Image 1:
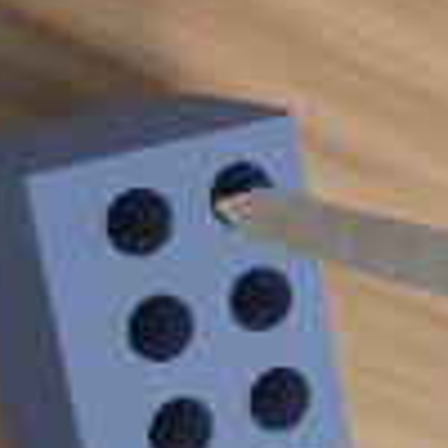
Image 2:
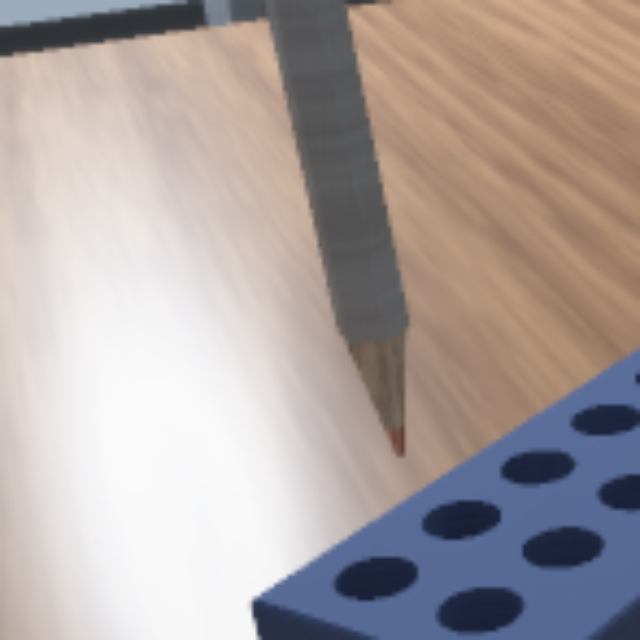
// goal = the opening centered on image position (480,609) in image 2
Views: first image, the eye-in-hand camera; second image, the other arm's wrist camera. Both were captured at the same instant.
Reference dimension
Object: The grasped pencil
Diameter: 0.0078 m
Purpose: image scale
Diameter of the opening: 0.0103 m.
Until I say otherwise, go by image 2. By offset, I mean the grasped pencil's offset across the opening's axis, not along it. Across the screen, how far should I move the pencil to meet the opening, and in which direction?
6 mm to the right

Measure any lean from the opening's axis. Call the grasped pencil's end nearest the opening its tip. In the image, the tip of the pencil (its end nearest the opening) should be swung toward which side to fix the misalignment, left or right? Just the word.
left

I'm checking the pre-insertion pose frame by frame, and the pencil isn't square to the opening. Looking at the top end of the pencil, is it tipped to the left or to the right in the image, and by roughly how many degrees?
To the left, about 1.9°
